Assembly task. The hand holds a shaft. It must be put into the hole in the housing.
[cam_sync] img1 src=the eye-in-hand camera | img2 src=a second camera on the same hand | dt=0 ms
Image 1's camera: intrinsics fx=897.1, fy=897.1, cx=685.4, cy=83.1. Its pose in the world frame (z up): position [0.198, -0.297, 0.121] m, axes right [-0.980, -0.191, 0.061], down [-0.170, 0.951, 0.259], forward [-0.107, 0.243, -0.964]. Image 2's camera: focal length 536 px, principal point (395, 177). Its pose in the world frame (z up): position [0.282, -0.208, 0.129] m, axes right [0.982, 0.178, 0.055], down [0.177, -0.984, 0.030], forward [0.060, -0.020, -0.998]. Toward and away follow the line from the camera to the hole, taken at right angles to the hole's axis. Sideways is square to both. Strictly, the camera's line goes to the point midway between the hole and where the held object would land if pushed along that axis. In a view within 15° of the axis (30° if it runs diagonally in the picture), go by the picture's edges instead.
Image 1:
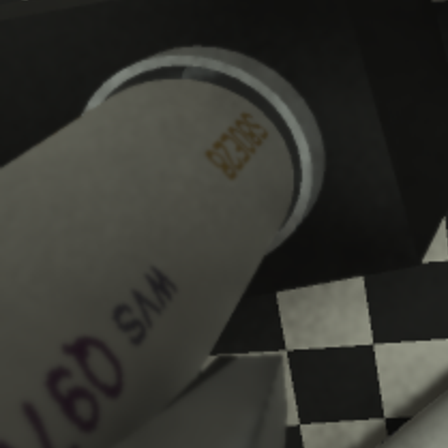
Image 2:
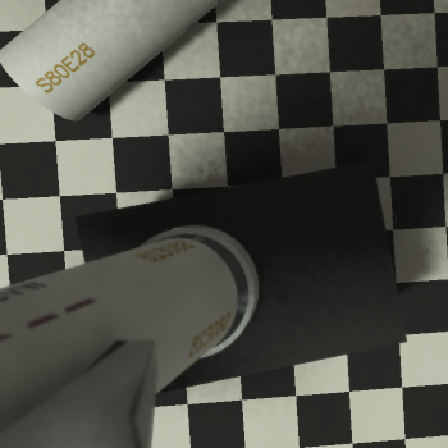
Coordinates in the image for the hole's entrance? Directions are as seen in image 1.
(194, 166)

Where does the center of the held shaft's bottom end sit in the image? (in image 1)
(184, 178)

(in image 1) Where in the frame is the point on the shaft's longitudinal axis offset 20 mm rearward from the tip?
(124, 242)

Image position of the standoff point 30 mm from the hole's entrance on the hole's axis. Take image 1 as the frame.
(56, 269)

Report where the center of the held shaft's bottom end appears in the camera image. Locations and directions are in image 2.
(179, 297)

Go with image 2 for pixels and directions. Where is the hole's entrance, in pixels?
(187, 294)

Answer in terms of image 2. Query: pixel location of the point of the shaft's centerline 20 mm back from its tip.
(126, 325)

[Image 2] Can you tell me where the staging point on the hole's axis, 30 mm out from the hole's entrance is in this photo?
(129, 336)

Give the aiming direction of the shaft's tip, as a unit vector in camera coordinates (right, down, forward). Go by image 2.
[0.09, -0.04, 1.00]

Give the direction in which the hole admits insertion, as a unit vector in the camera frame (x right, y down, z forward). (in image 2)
[-0.06, -0.03, 1.00]

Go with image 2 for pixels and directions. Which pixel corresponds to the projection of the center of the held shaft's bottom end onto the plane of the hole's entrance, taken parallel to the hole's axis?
(185, 293)

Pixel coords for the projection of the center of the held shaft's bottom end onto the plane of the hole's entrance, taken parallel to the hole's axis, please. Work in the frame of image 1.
(198, 167)

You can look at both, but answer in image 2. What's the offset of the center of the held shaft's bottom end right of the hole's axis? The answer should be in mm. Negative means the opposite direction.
-0.4

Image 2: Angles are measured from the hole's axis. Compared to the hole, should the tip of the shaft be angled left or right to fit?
Left.

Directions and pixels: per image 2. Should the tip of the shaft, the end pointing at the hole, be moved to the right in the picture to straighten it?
No
